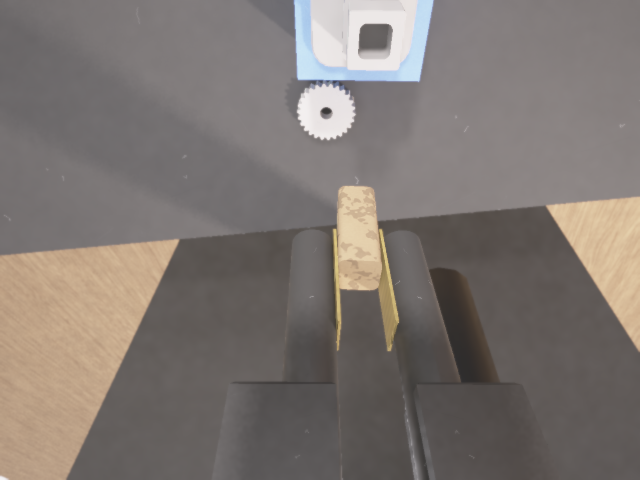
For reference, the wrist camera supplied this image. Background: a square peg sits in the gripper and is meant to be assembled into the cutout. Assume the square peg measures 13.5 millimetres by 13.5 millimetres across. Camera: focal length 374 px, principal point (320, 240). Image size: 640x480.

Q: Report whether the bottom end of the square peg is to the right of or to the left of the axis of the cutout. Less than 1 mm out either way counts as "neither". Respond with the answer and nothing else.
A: Left
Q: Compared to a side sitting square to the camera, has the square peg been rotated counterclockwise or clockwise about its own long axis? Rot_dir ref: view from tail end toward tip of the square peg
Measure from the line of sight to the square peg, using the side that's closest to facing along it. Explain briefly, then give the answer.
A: Across its tip, its midline runs from (337, 200) to (372, 201)
Square to the camera, that would run from (337, 201) to (373, 199)
So it's rolled about 7° clockwise
So: Clockwise
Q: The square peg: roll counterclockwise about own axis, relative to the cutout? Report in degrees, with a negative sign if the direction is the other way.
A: -1
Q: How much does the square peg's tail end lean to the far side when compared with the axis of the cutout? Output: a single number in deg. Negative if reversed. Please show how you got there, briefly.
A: If it were straight, the square peg would be seen about 37° from end-on
It's seen about 37° from end-on
Its tail end leans 37 - 37 = 0°
So: 0
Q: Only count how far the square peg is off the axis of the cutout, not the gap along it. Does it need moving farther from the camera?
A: No.
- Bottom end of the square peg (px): (355, 200)
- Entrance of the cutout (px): (375, 42)
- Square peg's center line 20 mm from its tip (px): (356, 235)
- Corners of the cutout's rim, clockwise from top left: (359, 23), (393, 23), (389, 59), (357, 59)
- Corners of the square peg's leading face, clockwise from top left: (338, 185), (375, 187), (371, 215), (337, 213)
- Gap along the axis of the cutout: 60.2 mm
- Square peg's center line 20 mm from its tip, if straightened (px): (356, 236)
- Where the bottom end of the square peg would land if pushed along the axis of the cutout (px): (352, 128)
